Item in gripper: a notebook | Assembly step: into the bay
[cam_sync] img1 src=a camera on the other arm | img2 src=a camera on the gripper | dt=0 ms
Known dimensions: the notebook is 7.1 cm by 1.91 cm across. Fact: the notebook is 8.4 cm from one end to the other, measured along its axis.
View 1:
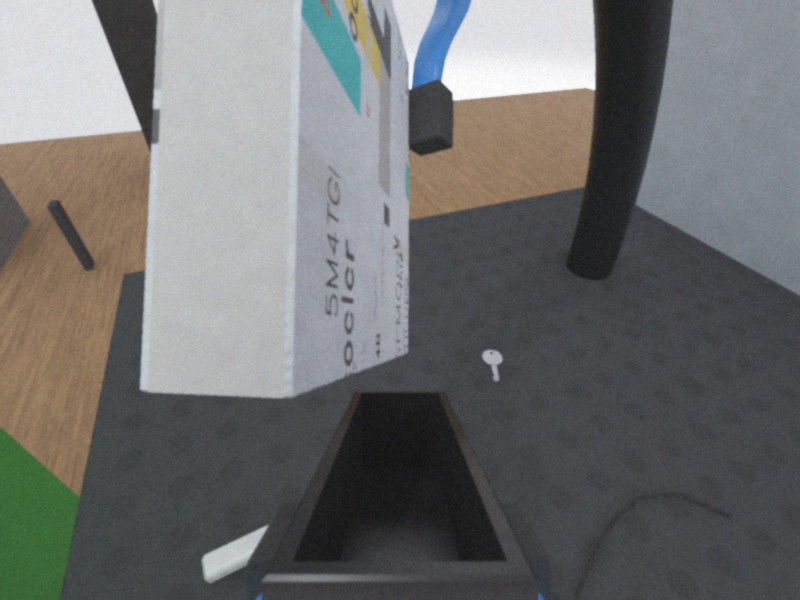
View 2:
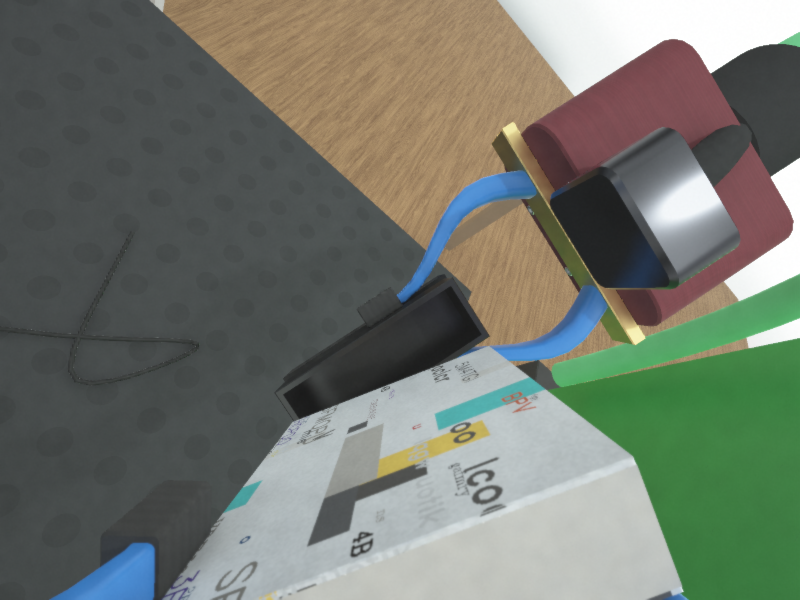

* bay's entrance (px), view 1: (400, 437)
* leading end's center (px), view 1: (329, 364)
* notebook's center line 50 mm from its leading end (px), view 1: (333, 120)
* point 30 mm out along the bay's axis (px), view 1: (400, 281)
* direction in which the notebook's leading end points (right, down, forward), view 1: [-0.01, 1.00, -0.06]
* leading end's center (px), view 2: (400, 409)
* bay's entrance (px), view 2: (383, 364)
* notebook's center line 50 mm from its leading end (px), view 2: (399, 485)
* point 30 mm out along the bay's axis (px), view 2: (384, 382)
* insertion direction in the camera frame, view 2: [-0.05, -0.02, 1.00]
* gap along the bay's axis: 13.6 mm
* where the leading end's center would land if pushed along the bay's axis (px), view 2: (398, 399)
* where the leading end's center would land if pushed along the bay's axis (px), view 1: (329, 433)
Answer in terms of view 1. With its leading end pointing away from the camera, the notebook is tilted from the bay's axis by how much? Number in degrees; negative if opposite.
-3
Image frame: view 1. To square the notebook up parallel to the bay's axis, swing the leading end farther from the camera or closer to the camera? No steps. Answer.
farther
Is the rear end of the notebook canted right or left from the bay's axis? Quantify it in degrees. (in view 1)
right, 1°
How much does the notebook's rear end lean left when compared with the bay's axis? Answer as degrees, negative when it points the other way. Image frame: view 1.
-1
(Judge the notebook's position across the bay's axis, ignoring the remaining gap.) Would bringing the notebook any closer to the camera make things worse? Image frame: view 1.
No
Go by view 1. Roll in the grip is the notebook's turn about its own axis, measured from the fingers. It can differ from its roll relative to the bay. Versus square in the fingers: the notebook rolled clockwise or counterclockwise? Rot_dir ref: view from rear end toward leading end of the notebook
counterclockwise
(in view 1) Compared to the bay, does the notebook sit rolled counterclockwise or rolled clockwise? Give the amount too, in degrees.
clockwise, 11°
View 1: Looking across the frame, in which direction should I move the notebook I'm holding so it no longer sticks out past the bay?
To the right.
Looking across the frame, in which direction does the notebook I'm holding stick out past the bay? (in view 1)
To the left.
